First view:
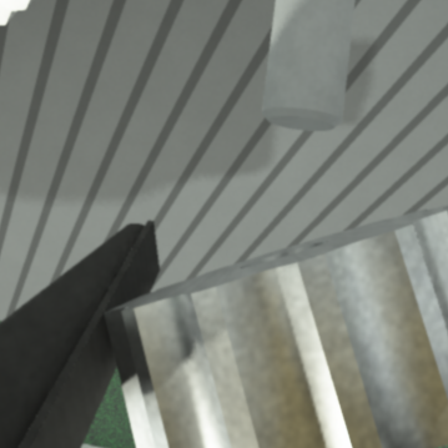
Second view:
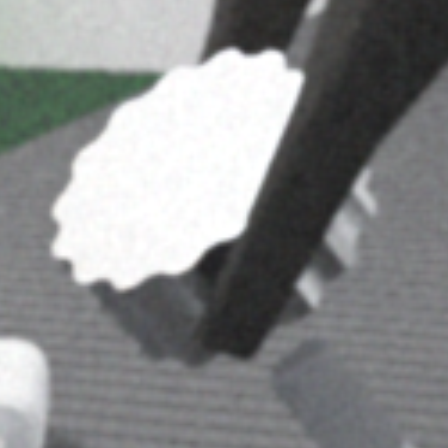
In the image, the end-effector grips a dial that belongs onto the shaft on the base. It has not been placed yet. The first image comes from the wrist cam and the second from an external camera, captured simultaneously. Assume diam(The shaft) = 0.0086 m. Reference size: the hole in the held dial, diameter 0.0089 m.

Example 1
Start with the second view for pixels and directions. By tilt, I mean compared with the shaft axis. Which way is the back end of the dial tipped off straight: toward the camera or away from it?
The back end is tipped toward the camera.
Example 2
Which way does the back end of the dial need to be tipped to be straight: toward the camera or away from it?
The back end needs to be tipped away from the camera.
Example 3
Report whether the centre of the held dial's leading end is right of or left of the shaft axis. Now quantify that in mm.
Right, 3 mm
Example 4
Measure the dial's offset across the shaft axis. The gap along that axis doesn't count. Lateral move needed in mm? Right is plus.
-3 mm
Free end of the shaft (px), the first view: (301, 124)
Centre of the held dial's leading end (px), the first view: (284, 254)
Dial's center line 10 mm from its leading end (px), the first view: (314, 357)
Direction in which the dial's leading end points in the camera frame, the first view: [-0.29, -0.95, 0.12]
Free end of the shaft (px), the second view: (295, 357)
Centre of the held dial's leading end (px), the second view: (244, 250)
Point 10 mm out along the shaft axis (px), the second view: (242, 291)
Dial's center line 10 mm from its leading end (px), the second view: (199, 193)
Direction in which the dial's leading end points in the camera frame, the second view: [0.58, 0.55, 0.60]
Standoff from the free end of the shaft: 13 mm
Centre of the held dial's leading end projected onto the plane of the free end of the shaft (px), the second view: (315, 341)
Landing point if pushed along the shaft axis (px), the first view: (300, 118)
